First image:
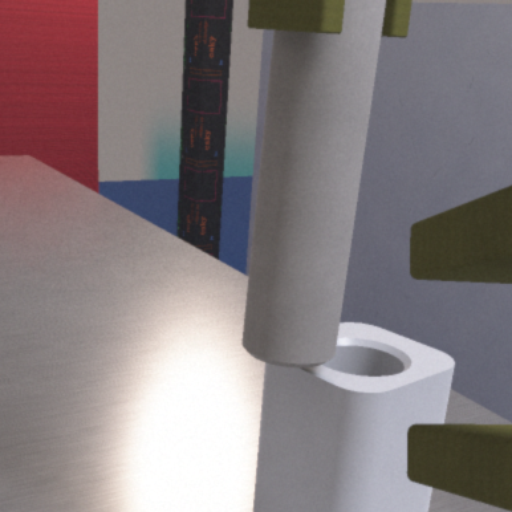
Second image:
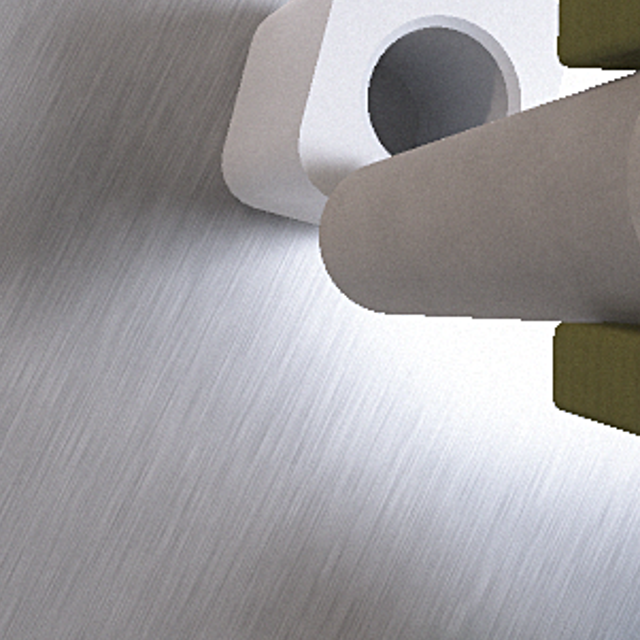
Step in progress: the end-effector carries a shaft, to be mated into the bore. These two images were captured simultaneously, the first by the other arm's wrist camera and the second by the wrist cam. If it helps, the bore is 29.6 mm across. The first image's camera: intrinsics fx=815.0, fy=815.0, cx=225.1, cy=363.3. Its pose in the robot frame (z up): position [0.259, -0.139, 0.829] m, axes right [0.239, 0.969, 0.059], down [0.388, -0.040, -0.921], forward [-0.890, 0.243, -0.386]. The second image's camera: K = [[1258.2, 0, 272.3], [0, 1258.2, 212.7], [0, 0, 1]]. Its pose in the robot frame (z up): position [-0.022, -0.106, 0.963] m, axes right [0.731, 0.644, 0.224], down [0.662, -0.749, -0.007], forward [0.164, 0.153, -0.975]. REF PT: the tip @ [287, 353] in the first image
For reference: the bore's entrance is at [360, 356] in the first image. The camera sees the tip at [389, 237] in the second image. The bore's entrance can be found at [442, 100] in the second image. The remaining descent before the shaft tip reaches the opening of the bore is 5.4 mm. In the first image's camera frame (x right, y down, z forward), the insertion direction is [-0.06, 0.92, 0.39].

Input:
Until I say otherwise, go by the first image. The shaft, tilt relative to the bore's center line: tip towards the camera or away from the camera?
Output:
Towards

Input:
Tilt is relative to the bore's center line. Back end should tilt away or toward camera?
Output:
toward

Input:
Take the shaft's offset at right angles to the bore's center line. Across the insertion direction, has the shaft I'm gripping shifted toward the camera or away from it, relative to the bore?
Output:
It has shifted toward the camera.

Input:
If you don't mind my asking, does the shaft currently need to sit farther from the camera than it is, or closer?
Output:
farther

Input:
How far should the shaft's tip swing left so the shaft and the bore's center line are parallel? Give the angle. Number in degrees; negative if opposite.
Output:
-1
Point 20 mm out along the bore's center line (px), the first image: [367, 298]
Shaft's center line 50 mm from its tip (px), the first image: [307, 191]
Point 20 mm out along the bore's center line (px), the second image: [481, 89]
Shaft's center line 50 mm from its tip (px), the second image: [493, 222]
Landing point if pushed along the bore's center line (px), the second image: [381, 237]
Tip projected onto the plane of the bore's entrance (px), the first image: [286, 369]

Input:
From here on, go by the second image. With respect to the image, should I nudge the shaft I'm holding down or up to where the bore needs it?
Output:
up

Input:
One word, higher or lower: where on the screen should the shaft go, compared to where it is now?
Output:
higher
